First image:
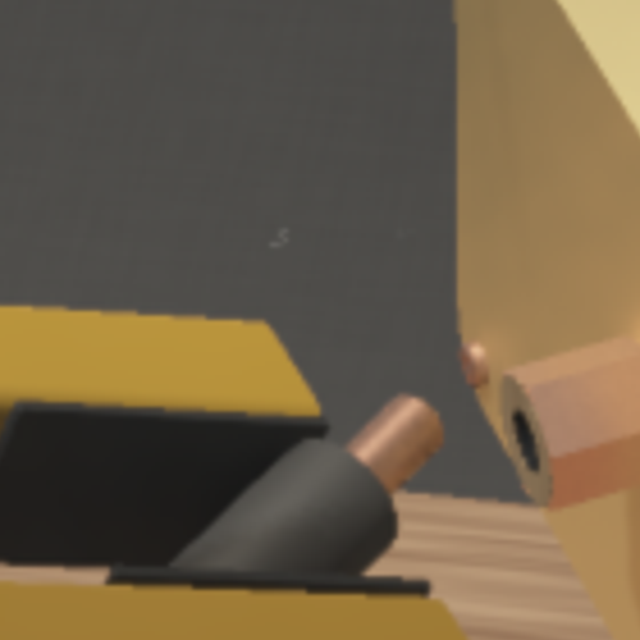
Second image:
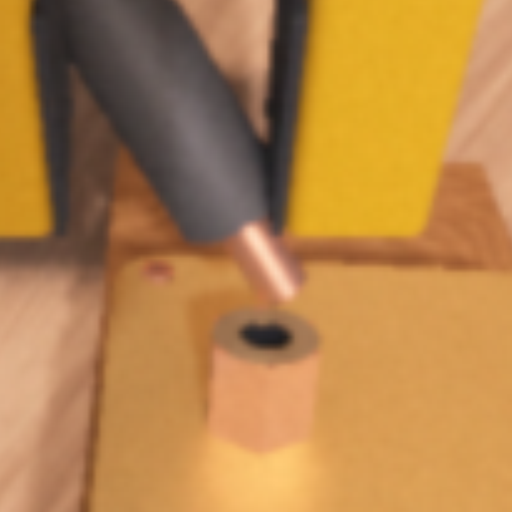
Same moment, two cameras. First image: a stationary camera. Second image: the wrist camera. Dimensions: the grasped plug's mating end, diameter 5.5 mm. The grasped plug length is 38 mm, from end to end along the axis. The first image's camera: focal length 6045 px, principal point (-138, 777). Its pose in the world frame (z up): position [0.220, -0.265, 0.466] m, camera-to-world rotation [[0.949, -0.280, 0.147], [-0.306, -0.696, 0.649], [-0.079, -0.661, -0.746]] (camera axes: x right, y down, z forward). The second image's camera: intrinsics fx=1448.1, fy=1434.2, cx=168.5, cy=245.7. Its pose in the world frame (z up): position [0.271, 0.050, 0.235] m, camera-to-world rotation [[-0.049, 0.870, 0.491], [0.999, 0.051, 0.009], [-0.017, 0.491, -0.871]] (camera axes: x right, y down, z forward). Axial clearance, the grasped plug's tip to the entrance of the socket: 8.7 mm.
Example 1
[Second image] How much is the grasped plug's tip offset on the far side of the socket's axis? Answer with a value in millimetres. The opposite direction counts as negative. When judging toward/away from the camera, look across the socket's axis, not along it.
-5.0

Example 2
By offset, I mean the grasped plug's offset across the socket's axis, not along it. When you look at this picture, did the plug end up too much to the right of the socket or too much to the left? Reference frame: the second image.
right

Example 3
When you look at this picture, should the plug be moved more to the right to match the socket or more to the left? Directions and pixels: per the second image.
left

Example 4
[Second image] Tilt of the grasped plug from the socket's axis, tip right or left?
right
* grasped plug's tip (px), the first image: (422, 417)
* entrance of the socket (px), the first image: (526, 441)
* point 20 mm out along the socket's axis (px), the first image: (299, 507)
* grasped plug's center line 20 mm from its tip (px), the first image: (275, 561)
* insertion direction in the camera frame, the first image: [0.95, -0.28, 0.15]
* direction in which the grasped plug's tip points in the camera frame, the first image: [0.64, -0.61, 0.48]
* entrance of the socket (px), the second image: (266, 335)
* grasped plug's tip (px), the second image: (286, 291)
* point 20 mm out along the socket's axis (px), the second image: (282, 166)
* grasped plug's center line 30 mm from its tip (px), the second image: (133, 45)
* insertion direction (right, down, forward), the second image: [-0.05, 0.87, 0.49]
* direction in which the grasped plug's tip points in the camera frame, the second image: [0.49, 0.76, 0.42]
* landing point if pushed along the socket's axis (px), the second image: (278, 363)
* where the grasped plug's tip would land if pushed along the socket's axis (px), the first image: (521, 388)

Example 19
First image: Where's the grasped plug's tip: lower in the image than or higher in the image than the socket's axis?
higher

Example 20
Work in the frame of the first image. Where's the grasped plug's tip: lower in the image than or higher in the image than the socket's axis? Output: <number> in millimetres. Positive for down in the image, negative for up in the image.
-4.3

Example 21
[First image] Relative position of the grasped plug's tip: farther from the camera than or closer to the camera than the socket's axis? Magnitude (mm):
closer, 3.0 mm

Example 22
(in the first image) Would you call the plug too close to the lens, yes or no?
Yes
